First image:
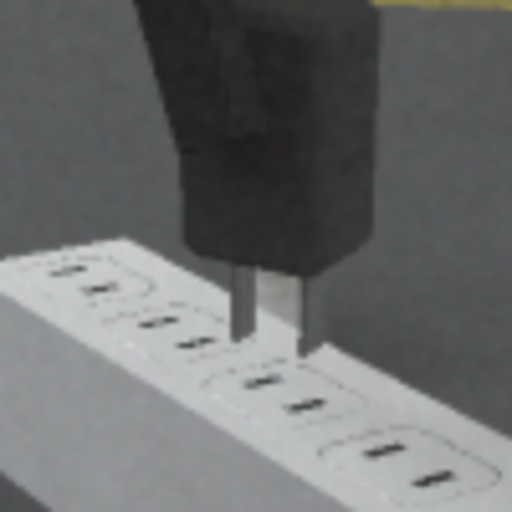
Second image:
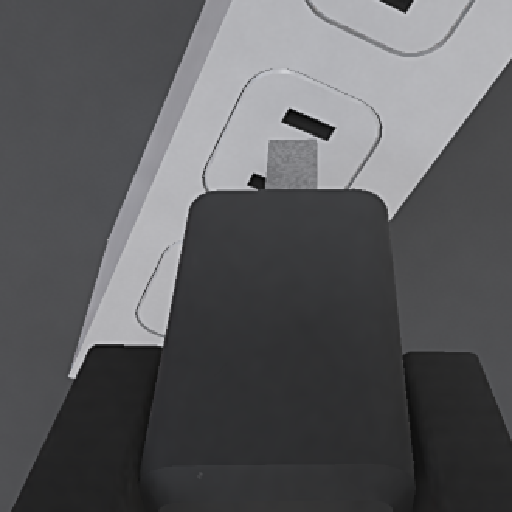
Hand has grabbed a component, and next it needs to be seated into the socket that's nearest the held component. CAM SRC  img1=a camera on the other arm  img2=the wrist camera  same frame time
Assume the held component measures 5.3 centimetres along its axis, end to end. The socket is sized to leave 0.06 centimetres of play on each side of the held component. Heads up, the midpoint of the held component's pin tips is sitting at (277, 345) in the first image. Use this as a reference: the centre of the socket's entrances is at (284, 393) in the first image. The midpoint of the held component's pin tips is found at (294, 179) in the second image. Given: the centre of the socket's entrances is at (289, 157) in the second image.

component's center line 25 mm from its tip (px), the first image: (278, 192)
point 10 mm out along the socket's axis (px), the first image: (283, 335)
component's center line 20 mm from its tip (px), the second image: (291, 284)
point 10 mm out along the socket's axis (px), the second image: (288, 200)
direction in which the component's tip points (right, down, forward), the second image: [-0.01, -0.72, 0.70]
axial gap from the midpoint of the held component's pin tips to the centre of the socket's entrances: 7.8 mm
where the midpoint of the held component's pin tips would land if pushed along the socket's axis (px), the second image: (295, 147)
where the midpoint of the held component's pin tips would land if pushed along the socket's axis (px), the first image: (277, 389)

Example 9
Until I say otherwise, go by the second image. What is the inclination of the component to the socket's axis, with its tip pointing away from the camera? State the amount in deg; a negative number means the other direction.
-1

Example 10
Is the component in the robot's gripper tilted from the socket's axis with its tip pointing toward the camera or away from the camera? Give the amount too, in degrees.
1° toward

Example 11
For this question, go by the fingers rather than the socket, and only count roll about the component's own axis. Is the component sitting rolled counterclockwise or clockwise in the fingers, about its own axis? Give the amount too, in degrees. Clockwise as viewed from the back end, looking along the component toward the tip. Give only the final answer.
4° counterclockwise

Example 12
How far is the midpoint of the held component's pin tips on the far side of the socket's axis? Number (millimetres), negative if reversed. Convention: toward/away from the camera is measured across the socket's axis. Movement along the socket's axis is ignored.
-1.9

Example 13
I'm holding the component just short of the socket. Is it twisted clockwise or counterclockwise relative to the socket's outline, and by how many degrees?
Counterclockwise, 27 degrees.

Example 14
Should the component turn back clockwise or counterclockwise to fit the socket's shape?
clockwise
